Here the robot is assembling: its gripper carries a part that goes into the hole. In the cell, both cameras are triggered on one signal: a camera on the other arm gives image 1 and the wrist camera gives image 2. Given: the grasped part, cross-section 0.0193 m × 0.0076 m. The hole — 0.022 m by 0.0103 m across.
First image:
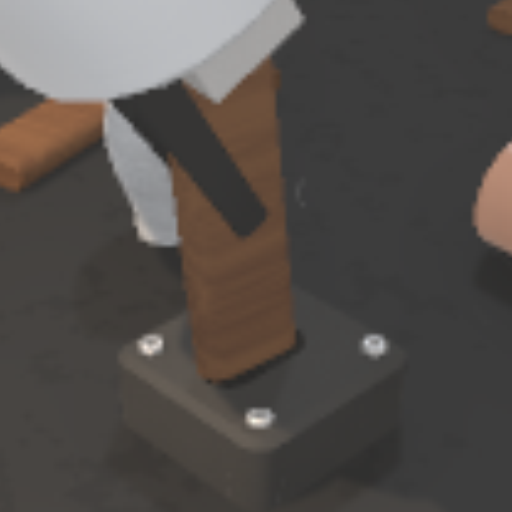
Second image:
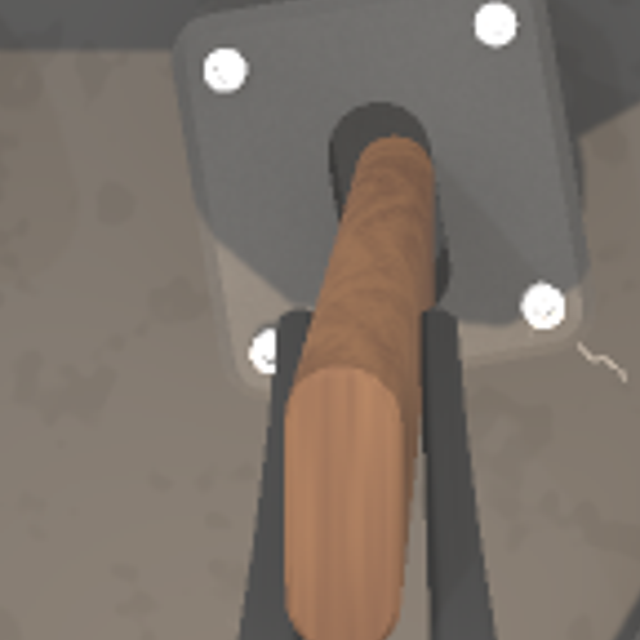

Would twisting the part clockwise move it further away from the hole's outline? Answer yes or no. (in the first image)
Yes
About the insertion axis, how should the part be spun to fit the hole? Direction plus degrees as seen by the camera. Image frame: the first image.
CCW 10°
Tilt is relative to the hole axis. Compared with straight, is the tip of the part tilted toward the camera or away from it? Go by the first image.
The tip is tilted 2° toward the camera.
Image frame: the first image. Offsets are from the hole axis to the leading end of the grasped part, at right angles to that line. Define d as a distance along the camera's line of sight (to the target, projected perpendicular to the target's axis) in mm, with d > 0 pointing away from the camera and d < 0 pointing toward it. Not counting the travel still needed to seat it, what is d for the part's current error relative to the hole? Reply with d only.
-1.5
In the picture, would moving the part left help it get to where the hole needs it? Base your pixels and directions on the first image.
No
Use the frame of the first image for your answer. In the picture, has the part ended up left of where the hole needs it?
Yes
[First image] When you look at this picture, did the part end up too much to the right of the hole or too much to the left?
left
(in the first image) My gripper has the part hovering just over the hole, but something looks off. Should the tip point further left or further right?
Further left.
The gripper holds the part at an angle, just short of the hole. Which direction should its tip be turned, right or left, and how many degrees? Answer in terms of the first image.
Left, 5 degrees
